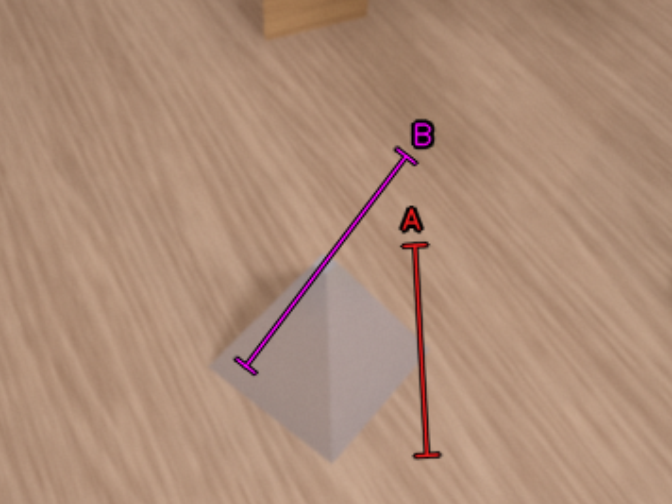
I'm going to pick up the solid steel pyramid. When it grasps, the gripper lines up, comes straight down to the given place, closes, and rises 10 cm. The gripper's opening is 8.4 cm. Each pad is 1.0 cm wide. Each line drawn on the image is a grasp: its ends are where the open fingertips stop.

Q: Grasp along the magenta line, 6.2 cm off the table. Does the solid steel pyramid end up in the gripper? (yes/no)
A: no
